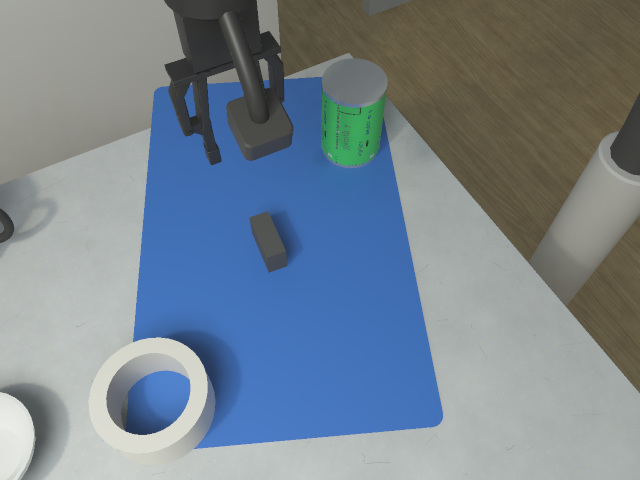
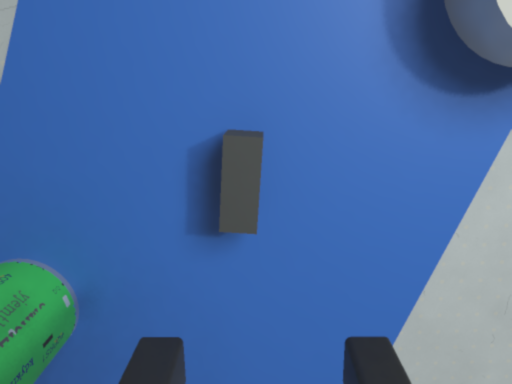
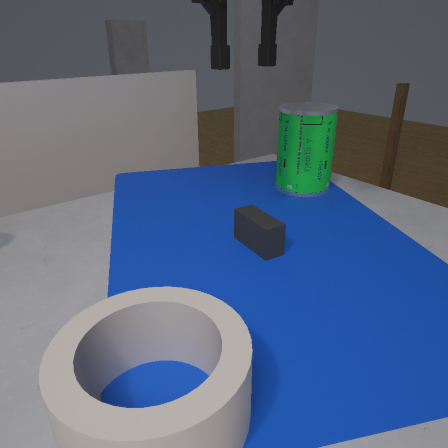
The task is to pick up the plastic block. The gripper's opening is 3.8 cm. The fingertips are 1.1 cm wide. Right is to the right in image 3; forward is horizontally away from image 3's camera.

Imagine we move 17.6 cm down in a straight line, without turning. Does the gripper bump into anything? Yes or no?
Yes
